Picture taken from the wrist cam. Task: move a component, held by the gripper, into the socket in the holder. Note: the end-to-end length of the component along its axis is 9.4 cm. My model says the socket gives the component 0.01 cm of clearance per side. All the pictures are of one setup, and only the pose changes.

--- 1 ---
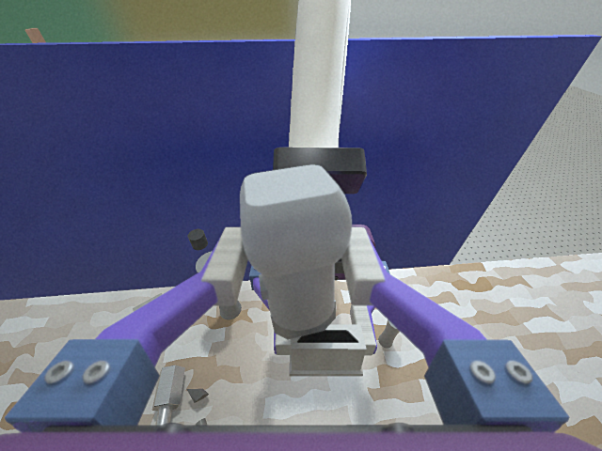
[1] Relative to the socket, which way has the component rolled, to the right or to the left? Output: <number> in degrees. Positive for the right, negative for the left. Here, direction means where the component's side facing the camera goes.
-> 12.4
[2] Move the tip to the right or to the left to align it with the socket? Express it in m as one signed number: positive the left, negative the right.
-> -0.0130
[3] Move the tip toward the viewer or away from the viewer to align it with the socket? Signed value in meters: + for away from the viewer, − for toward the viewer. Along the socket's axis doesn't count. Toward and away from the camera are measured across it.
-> -0.0012
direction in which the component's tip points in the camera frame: [0.08, 0.83, 0.55]

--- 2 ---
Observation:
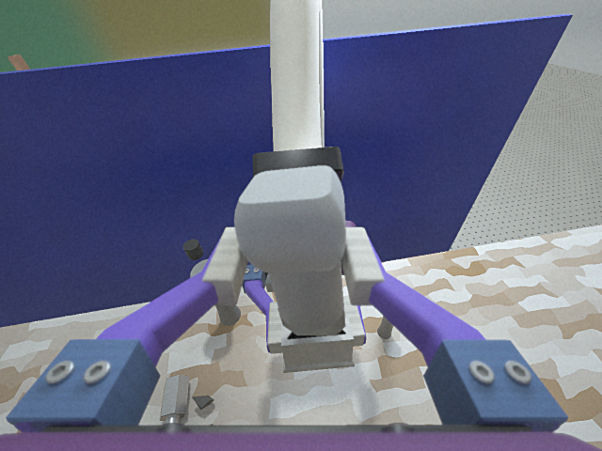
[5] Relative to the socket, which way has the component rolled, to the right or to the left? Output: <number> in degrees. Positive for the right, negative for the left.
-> -10.0
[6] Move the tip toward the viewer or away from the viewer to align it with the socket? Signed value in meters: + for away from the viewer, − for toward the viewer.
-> 0.0030
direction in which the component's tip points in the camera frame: [0.15, 0.83, 0.54]

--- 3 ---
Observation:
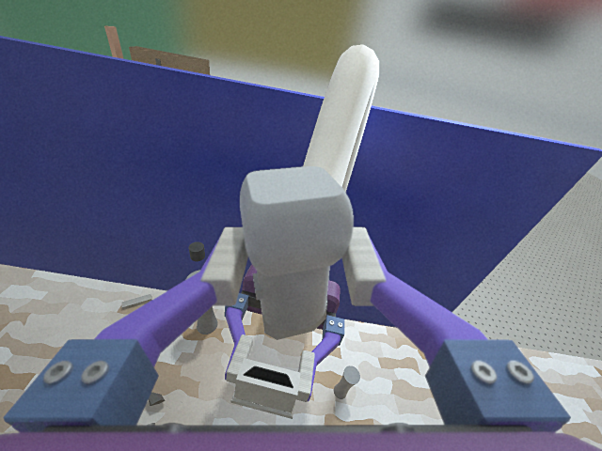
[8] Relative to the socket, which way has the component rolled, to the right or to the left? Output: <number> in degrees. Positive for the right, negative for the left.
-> 23.9
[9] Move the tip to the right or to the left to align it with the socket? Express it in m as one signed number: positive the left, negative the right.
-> 0.0087
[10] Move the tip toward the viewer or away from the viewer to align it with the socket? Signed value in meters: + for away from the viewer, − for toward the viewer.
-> 0.0010
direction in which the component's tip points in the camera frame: [-0.01, 0.84, 0.55]

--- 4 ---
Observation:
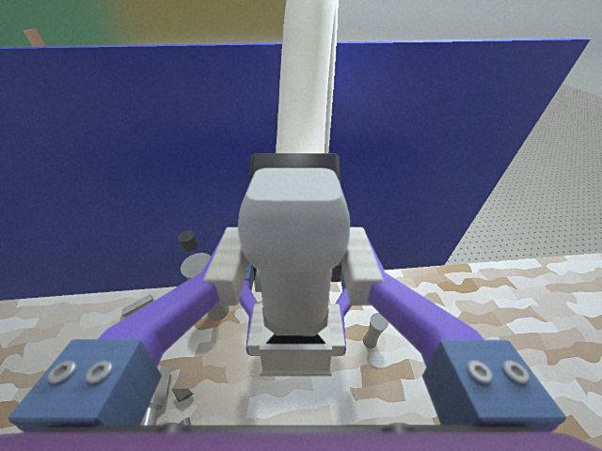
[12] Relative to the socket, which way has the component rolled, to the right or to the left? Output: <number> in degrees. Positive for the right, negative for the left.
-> 0.0
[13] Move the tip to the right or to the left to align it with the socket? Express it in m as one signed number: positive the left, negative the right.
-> 0.0000
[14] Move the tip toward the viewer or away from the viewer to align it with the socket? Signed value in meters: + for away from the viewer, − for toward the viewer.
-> 0.0000
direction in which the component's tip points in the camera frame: [-0.01, 0.84, 0.55]

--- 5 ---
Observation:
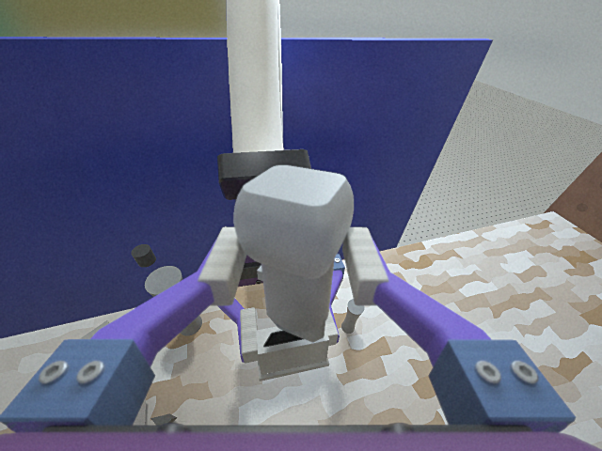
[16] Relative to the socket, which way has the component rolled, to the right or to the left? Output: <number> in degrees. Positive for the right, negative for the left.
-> -36.4
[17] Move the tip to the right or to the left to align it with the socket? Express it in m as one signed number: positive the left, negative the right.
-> 0.0029
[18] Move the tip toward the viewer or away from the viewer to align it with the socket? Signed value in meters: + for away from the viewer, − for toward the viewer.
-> 0.0008
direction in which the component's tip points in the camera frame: [-0.01, 0.84, 0.55]

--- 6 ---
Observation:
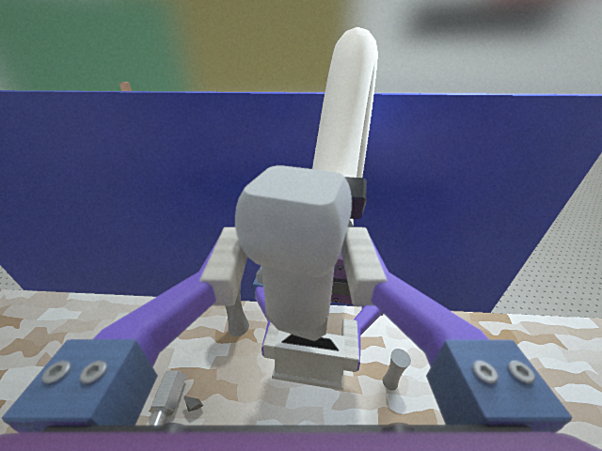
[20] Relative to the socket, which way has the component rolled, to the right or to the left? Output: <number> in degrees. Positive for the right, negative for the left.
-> -8.9
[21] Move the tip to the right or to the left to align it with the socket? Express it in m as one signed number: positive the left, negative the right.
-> -0.0082
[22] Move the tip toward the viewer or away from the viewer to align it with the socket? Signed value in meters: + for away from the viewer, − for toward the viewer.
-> 0.0031
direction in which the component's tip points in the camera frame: [-0.01, 0.84, 0.55]

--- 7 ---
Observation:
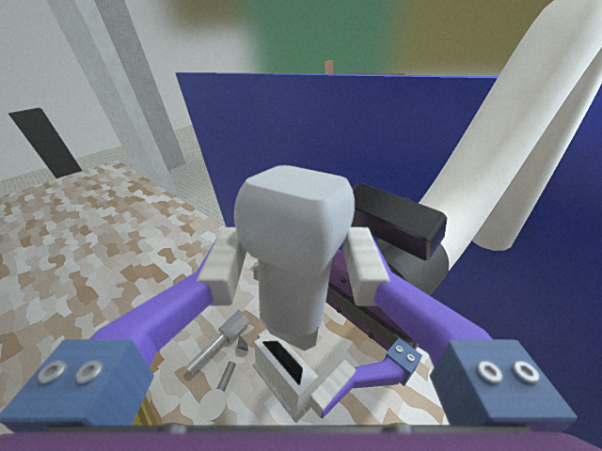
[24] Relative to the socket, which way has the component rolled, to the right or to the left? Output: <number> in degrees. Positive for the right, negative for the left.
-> 20.0
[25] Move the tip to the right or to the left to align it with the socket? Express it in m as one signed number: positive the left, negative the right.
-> 0.0021
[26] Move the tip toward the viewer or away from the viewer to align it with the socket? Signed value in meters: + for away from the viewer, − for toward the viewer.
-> -0.0003
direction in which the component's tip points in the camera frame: [-0.06, 0.87, 0.48]

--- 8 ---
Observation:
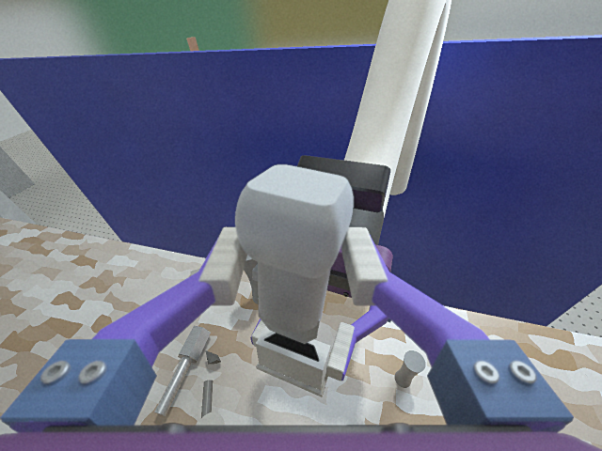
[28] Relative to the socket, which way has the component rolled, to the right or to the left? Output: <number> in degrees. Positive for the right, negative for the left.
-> 1.1
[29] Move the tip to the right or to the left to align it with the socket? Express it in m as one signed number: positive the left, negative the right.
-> -0.0026
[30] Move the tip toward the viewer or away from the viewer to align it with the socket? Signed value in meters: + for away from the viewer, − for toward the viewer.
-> -0.0024
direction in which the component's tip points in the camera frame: [-0.08, 0.84, 0.53]
